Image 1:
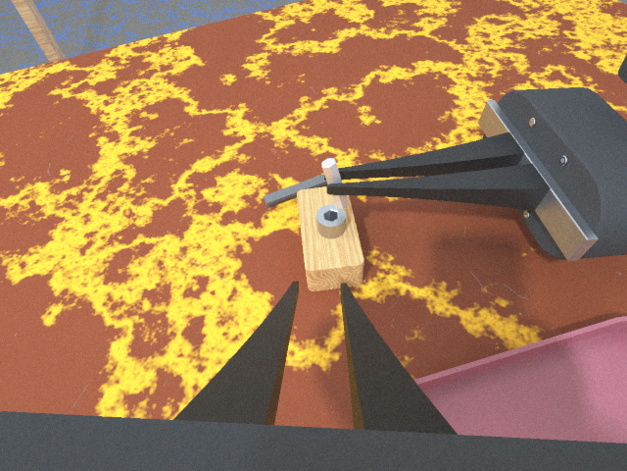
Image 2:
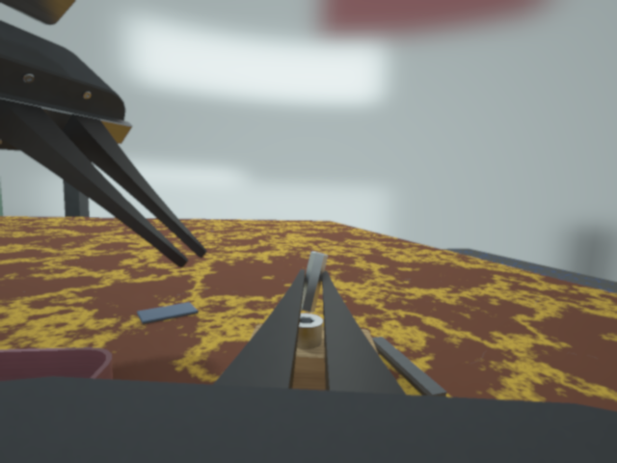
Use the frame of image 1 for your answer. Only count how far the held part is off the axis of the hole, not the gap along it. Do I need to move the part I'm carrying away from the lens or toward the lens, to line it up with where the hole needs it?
I need to move it toward the lens.
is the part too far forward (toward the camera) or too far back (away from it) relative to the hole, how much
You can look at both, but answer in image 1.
too far back, 0.9 mm
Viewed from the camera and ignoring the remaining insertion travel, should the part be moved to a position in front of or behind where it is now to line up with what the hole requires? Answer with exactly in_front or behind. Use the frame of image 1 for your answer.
in_front
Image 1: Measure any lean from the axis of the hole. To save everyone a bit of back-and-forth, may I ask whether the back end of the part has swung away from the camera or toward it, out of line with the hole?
Away
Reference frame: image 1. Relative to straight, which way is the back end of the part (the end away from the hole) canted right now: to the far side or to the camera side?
Far side
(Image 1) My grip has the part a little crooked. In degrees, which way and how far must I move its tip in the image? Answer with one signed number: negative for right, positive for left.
14°
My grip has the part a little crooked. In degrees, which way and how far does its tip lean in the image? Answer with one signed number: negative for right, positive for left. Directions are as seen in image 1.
-14°
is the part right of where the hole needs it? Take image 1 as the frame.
yes
